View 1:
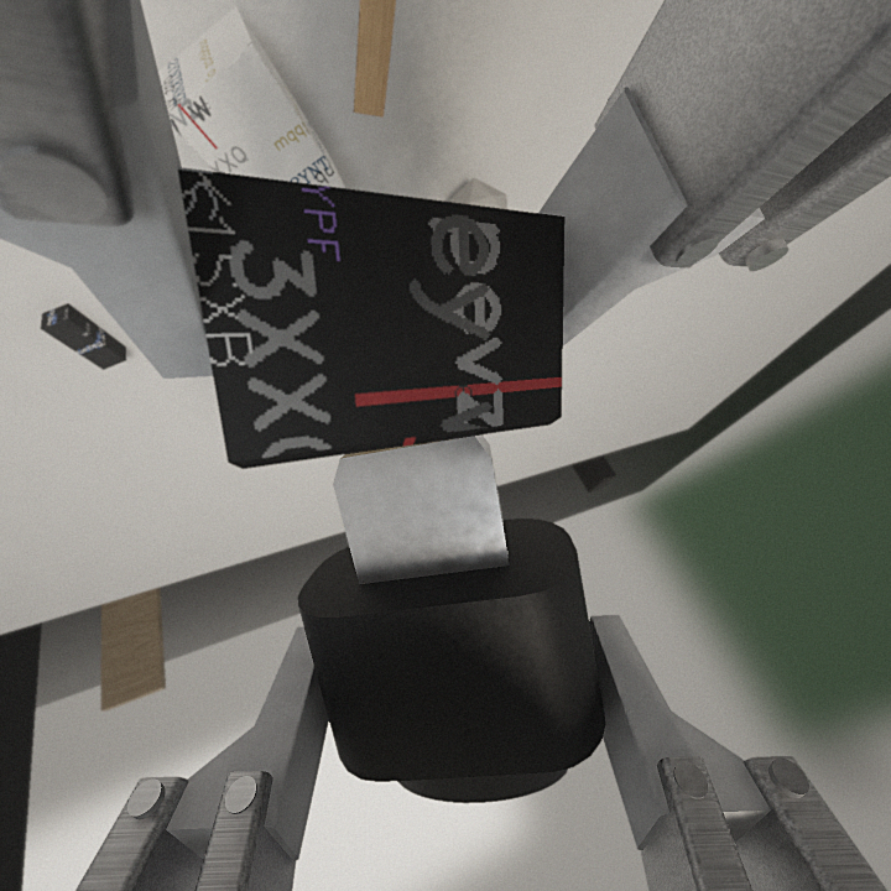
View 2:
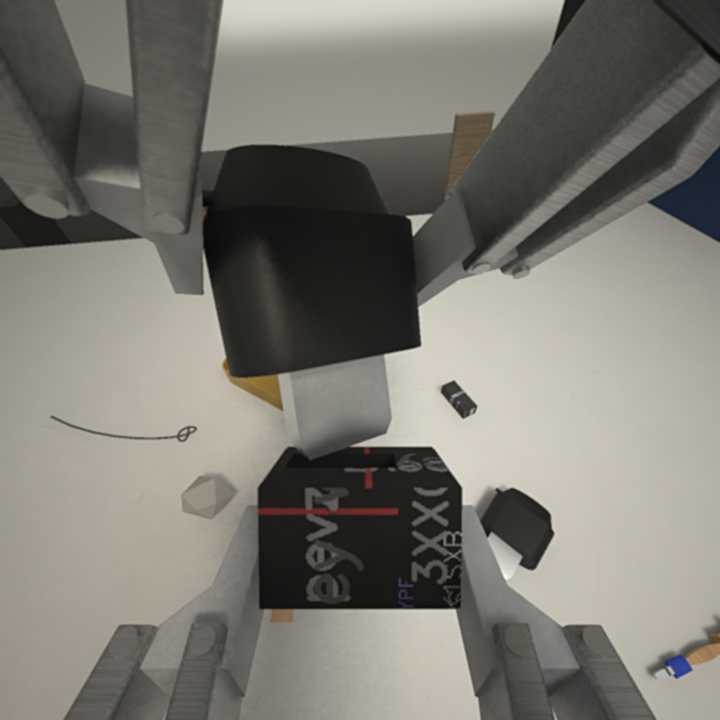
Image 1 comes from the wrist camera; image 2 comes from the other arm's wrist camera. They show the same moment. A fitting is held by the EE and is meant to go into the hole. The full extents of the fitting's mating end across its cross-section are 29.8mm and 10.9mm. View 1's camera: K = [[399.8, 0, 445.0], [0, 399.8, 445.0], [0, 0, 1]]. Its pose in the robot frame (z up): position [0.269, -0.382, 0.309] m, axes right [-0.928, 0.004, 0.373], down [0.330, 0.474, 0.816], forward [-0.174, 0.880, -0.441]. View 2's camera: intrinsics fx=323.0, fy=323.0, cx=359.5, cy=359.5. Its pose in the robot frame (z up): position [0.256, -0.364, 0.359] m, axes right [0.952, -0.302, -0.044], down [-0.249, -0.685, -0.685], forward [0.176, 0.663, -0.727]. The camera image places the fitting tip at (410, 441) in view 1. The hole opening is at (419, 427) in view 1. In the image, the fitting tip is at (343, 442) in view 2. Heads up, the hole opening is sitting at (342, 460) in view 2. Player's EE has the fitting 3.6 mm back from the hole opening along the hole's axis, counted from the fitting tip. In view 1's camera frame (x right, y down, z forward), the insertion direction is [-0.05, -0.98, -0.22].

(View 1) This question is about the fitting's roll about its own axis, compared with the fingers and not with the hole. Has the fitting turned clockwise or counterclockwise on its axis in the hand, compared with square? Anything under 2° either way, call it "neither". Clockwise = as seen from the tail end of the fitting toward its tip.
counterclockwise
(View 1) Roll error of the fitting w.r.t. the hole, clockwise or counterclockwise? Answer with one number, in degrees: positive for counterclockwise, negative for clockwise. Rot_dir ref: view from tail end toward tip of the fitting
+30.6
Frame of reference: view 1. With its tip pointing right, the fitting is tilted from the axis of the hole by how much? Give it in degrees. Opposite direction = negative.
-8.1
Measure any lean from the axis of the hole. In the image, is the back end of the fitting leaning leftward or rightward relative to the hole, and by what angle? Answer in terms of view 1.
Rightward, 8.1°
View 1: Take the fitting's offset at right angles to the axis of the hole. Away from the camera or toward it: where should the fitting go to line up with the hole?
Toward it
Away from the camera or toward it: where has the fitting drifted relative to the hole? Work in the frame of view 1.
Away from it
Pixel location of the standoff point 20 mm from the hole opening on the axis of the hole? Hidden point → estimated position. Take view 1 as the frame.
(426, 531)
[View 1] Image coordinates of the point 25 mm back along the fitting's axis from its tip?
(435, 558)
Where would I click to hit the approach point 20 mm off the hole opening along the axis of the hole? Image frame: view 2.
(342, 390)
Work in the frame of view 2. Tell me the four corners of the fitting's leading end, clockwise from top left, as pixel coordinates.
(298, 450), (370, 427), (386, 433), (310, 459)
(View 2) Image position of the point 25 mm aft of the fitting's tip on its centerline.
(331, 360)
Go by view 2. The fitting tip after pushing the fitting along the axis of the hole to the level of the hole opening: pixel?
(343, 453)
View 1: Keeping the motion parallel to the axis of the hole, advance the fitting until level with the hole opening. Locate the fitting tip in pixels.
(408, 423)
